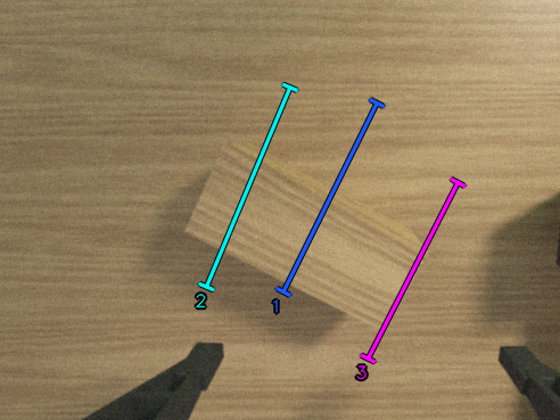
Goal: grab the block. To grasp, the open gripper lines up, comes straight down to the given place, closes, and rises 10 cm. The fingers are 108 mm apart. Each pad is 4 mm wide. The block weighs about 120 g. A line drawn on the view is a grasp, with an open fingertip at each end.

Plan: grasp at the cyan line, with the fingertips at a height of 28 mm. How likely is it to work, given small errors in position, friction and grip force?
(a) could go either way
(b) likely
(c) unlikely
b
